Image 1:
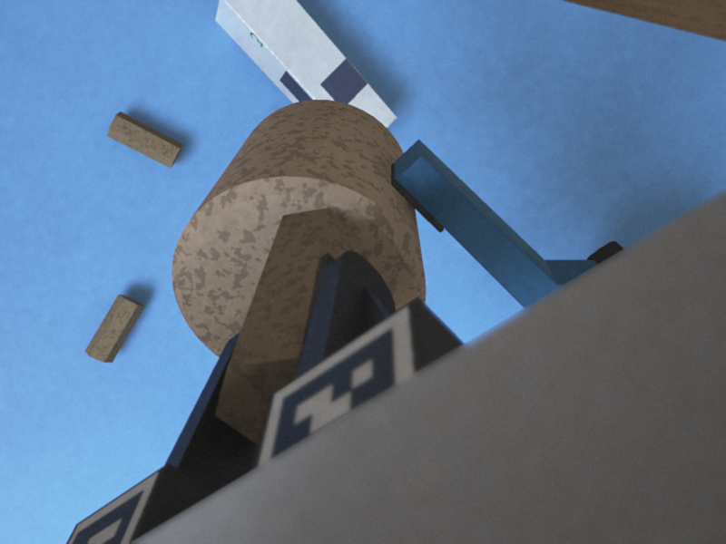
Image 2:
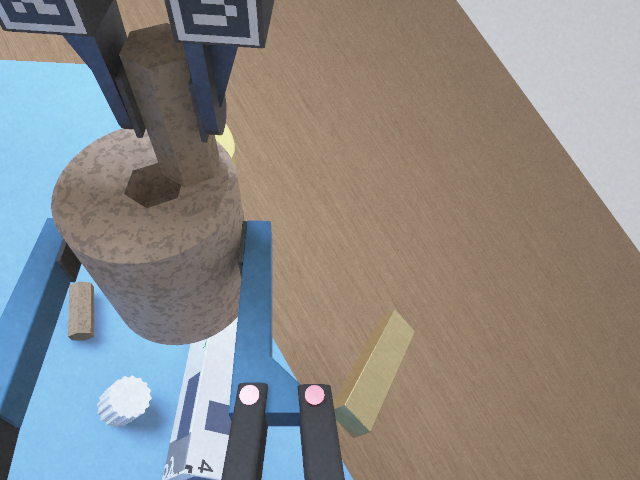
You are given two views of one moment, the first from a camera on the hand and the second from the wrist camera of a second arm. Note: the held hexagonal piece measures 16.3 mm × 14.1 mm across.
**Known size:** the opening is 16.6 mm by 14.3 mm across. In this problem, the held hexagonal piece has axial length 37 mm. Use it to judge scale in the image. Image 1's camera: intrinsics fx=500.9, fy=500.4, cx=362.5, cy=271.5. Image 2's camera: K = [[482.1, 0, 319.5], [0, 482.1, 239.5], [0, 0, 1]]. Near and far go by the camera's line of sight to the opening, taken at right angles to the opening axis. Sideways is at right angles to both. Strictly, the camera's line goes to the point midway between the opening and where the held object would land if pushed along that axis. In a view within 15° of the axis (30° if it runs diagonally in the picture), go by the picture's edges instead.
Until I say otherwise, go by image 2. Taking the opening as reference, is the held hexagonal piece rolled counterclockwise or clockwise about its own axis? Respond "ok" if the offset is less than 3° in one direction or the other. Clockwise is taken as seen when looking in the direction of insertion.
ok
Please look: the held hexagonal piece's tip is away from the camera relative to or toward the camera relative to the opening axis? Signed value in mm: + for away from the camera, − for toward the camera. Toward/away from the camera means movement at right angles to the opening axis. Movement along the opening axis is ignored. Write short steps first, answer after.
Image 2: tip at (191, 164), opening at (154, 184)
Image 1: tip at (315, 246), opening at (312, 297)
Let g be the gap along the axis, d the offset away from image 2's camera, and s the offset to the right in image 2
s ≈ 10.8 mm
In image 2 it looks 2.0 mm out along the axis: 0.68 g + 0.73 d - 0.04 s = 2.0
In image 1 it looks -1.0 mm across the axis (right is positive): -0.98 d + 0.19 s = -1.0
Solving: g = 0.2 mm, d = 3.1 mm
Answer: 3.1
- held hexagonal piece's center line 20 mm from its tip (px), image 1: (301, 315)
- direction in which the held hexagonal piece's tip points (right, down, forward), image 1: [0.03, -0.54, 0.84]
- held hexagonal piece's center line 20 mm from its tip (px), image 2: (175, 108)
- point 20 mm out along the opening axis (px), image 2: (133, 128)
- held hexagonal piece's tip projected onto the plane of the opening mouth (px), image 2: (191, 165)
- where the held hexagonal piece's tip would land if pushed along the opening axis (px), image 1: (316, 246)
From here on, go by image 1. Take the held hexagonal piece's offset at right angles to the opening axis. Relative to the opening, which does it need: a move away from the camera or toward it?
away
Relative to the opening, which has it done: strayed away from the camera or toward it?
toward
